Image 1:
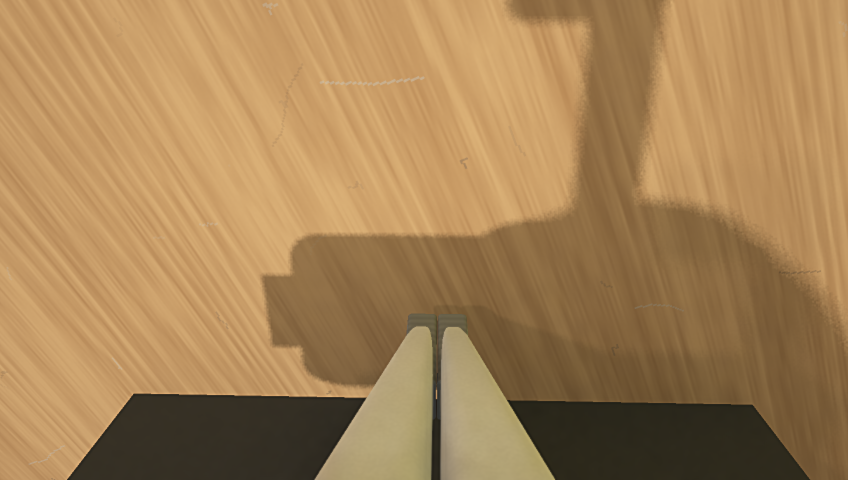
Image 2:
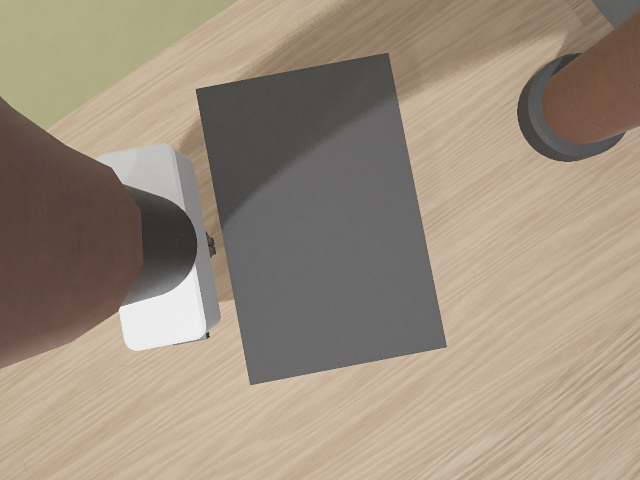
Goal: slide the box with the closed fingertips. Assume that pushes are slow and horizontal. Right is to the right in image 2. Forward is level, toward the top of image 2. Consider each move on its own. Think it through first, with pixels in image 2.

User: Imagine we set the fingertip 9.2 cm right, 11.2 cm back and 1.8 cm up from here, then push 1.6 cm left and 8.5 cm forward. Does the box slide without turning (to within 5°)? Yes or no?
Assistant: Center of mass: (320, 222)
Path: (315, 387) to (295, 281)
Looking along the push, its line passes 2.8 cm left of the center of mass.
Pushing on the left turns it clockwise.
Answer: No

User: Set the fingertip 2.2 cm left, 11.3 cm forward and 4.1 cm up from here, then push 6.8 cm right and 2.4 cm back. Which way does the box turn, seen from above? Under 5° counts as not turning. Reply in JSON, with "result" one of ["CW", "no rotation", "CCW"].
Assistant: Center of mass: (320, 222)
Path: (163, 96) to (254, 127)
Looking along the push, its line passes 5.0 cm left of the center of mass.
Pushing on the left turns it clockwise.
Answer: {"result": "CW"}

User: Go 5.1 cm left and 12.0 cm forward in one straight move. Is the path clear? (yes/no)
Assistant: Path of the gripper's tip: (208, 247) to (150, 108)
Height above the table: 1.3 cm to 1.3 cm
Nothing is in the way.
Answer: yes
